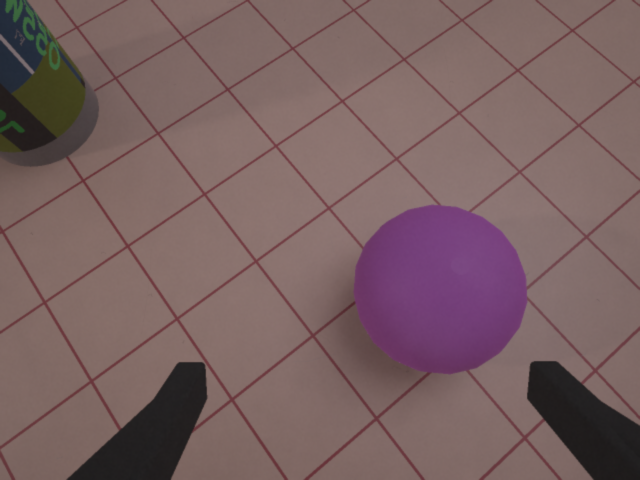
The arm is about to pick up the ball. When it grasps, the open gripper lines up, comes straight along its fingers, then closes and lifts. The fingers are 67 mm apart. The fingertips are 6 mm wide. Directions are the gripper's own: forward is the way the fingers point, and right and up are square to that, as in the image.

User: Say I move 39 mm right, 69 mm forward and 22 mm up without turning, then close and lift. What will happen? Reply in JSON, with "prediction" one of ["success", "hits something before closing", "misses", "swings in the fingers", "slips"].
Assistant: {"prediction": "slips"}
